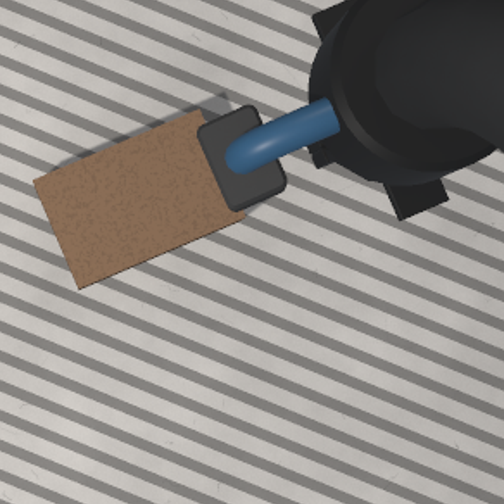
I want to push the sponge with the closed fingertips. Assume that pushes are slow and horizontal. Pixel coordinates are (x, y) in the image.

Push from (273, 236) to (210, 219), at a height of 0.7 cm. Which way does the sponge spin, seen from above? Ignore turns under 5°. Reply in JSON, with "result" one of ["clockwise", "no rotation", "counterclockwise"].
{"result": "counterclockwise"}
